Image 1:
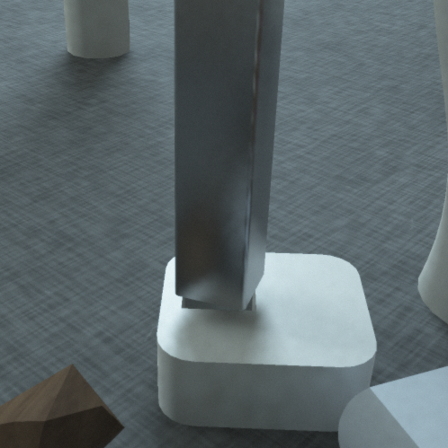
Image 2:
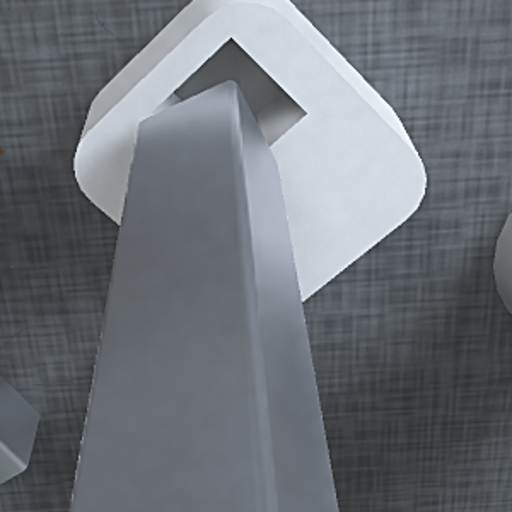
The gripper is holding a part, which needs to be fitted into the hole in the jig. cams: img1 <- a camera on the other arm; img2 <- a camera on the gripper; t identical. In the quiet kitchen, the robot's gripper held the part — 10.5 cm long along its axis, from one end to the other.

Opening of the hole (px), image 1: (219, 287)
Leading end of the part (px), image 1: (220, 283)
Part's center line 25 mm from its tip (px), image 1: (223, 203)
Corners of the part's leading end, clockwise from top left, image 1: (199, 257), (265, 271), (244, 311), (173, 294)
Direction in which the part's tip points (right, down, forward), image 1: [-0.01, 0.84, 0.54]
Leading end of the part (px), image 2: (208, 146)
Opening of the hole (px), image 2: (229, 112)
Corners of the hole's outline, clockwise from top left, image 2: (151, 112), (231, 36), (307, 113), (228, 183)
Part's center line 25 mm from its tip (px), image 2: (209, 209)
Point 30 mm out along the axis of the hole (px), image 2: (234, 183)
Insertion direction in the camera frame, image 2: [-0.02, -0.44, 0.90]
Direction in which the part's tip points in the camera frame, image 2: [-0.02, -0.44, 0.90]
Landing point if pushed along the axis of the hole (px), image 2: (208, 134)
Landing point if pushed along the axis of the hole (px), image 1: (219, 300)

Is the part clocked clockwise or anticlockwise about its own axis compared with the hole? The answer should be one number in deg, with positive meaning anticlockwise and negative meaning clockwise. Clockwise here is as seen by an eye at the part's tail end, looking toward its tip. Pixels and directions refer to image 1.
-18

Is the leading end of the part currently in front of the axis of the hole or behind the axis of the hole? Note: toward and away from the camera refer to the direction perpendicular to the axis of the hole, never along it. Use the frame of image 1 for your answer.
In front

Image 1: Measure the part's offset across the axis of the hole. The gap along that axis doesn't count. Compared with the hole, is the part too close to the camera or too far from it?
Too close

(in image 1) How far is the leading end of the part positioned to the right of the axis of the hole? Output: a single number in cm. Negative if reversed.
0.03

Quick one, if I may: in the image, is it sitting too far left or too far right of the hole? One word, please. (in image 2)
left

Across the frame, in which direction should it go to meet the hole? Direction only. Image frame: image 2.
right
